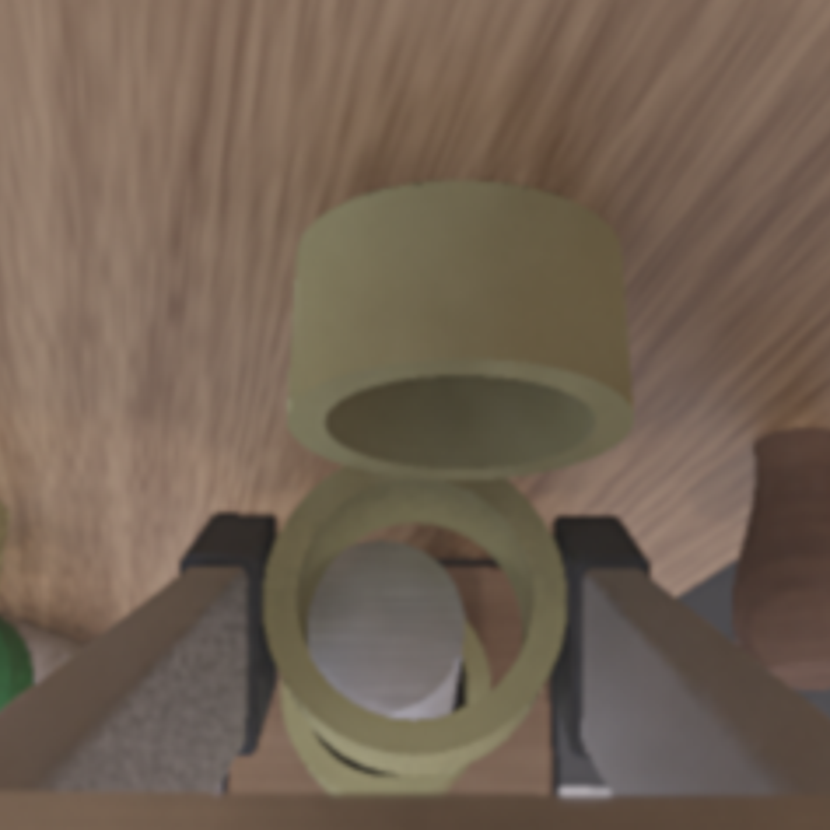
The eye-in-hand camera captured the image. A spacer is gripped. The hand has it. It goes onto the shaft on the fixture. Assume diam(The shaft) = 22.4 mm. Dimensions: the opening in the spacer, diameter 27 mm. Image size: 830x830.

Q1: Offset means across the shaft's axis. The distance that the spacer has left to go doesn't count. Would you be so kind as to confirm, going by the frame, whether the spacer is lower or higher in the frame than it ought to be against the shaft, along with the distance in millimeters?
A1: Lower, 2.1 mm

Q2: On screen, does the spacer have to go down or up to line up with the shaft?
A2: Up

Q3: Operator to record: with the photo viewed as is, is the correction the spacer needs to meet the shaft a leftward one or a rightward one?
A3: Leftward
